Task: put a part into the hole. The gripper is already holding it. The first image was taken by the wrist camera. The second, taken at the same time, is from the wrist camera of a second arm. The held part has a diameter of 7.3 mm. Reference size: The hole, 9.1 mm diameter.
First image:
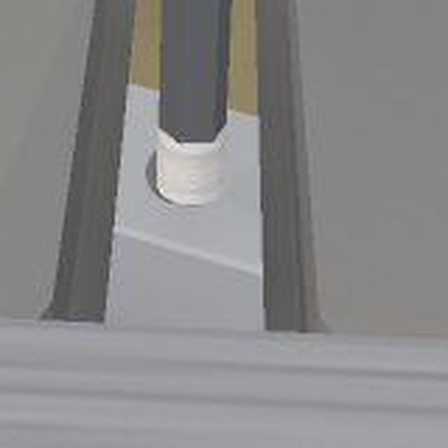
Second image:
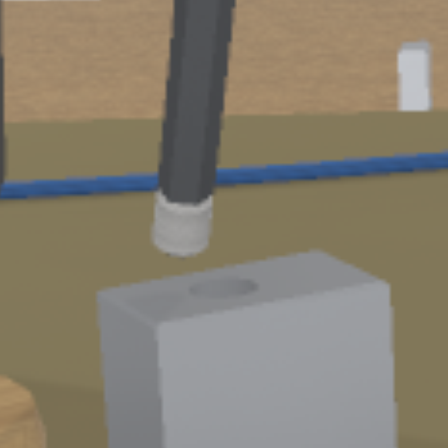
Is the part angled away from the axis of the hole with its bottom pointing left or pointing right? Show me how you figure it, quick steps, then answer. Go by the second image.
Bottom at (179, 245)
30 mm back along its center line: (200, 46)
If it were straight, that would be at (164, 17)
The difference has a component of 33.8 px right
At about 8.07 px/mm, that's 33.8 / 8.07 = 4.2 mm
Its tail end leans asin(4.2 / 30) = 8° that way, so its bottom points left
Answer: Left
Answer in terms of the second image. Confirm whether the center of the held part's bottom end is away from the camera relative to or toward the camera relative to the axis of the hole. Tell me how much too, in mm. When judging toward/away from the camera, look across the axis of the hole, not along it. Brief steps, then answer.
The second image: bottom at (179, 245), hole at (223, 288)
The first image: bottom at (190, 191), hole at (184, 170)
Let g be the gap along the axis, d the offset away from the second image's camera, and s the offset to the right in the second image
s ≈ -5.3 mm
In the second image it looks 5.9 mm out along the axis: 0.96 g + 0.28 d = 5.9
In the first image it looks 0.1 mm across the axis (right is positive): -0.82 d - 0.57 s = 0.1
Solving: g = 5.1 mm, d = 3.6 mm
Answer: Away, 3.6 mm
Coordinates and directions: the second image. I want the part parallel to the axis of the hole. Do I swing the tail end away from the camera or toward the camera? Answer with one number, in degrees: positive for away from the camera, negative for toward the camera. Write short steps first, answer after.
If it were straight, the part would be seen about 75° from end-on
It's seen about 55° from end-on
Its tail end leans 75 - 55 = 20° toward the camera, so its bottom points away from the camera
Answer: 20
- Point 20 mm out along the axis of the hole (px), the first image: (161, 62)
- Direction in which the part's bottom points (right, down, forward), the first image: [-0.01, 0.90, 0.43]
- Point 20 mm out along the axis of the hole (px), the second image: (214, 137)
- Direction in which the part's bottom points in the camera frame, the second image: [-0.09, 0.79, 0.60]
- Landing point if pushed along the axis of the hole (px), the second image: (182, 283)
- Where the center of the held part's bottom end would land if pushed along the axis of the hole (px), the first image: (195, 217)
